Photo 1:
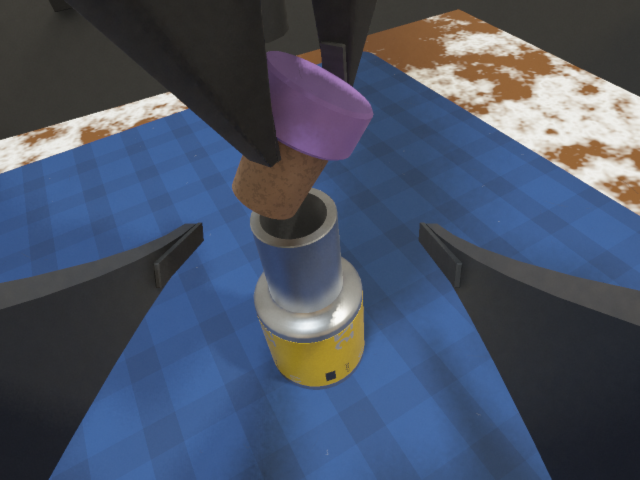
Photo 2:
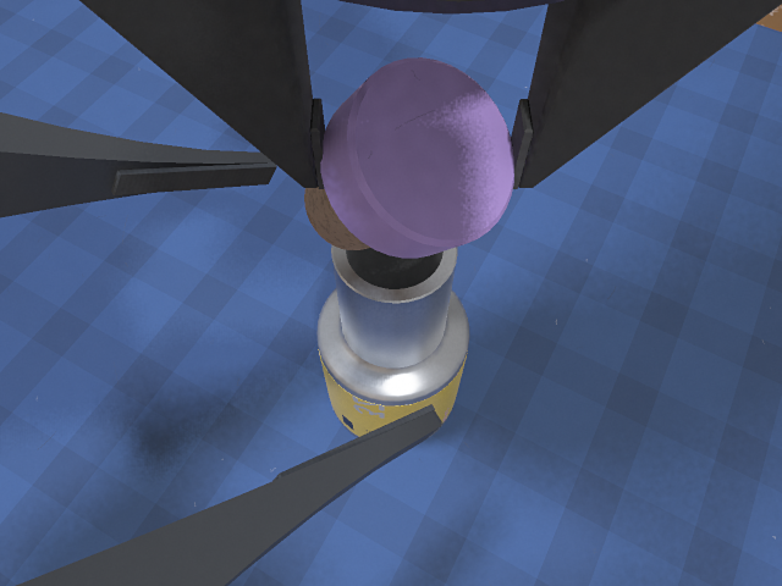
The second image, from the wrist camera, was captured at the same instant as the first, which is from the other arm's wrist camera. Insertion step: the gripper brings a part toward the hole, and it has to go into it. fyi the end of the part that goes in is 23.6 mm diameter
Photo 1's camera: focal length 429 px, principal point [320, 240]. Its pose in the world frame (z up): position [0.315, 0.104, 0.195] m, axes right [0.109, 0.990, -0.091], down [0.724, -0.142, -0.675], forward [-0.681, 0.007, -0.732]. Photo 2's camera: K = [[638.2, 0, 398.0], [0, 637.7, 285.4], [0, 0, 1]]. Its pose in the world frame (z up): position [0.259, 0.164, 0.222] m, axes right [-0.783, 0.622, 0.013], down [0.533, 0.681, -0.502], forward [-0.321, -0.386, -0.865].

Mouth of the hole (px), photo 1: [293, 214]
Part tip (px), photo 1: [264, 197]
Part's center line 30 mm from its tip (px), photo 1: [306, 111]
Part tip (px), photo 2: [350, 203]
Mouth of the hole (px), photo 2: [394, 246]
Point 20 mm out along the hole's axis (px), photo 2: [395, 195]
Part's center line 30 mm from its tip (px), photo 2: [414, 164]
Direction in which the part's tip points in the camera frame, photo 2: [-0.45, 0.12, 0.88]
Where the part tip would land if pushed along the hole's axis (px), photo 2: [353, 242]
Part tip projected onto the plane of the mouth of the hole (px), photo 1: [273, 231]

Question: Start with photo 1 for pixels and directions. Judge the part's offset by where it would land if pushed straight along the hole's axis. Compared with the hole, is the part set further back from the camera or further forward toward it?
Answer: Further forward

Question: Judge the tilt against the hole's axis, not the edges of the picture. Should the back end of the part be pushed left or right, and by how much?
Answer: Left, 33.6°

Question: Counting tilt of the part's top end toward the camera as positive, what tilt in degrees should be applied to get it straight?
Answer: 5.6°

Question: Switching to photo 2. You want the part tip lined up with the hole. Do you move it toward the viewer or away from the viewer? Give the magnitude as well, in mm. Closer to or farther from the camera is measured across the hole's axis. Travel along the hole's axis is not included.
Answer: Toward, 1.7 mm

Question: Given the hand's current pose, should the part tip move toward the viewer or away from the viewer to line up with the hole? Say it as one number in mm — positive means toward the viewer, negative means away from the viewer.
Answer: 1.7
